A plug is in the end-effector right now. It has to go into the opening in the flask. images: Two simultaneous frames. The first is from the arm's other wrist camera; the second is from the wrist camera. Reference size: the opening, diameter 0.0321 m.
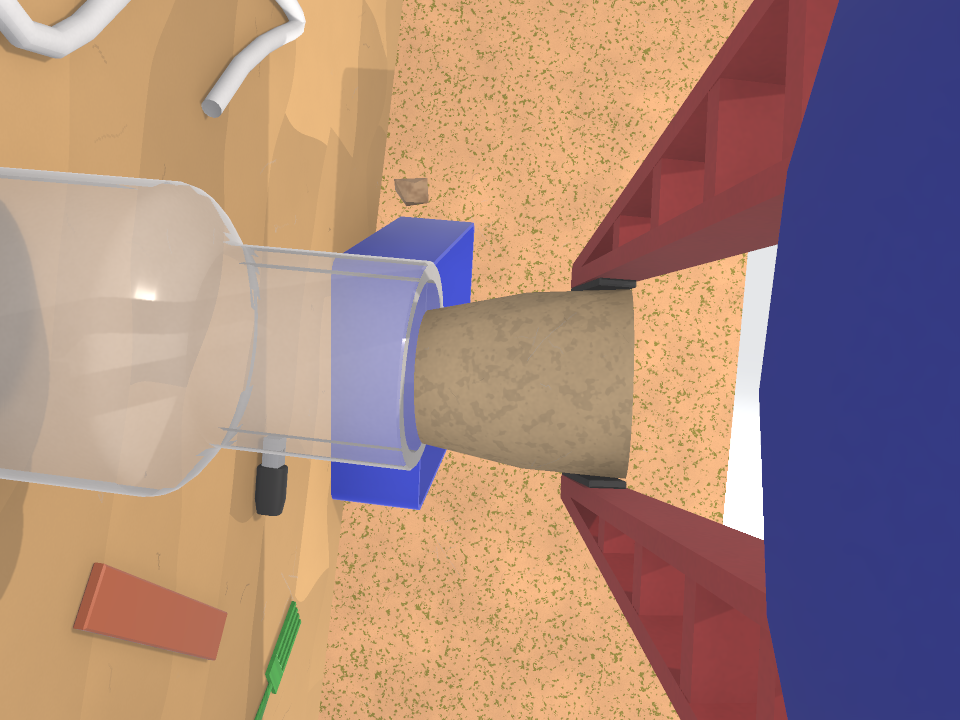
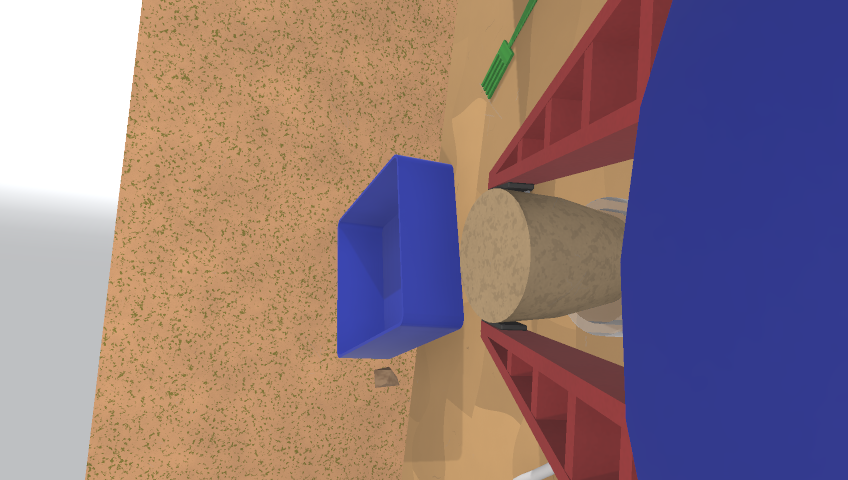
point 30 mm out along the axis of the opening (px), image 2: [508, 255]
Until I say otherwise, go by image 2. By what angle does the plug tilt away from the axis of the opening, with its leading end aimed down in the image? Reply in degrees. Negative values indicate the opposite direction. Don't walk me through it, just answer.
-4
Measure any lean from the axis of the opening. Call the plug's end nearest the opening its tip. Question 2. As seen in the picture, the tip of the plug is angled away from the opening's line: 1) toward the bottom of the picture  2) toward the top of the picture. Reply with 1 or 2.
2
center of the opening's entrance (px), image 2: [599, 265]
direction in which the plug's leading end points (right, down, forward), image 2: [0.91, 0.04, 0.42]
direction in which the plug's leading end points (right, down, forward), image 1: [-0.99, -0.03, 0.12]
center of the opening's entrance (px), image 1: [423, 366]
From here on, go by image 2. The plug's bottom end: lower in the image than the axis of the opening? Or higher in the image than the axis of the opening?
higher
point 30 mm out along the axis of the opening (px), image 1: [586, 383]
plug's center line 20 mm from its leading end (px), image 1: [538, 380]
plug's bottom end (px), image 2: [604, 258]
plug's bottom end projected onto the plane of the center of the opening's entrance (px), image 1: [419, 376]
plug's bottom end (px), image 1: [427, 376]
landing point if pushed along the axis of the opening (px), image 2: [608, 259]
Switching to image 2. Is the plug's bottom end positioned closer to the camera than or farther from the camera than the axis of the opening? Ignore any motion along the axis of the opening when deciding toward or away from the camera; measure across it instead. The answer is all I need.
closer
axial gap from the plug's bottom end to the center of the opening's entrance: 1.5 mm
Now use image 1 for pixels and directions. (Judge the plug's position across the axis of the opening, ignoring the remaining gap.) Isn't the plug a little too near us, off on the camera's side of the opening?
Yes
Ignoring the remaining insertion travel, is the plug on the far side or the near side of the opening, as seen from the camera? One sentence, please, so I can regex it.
It is on the near side.
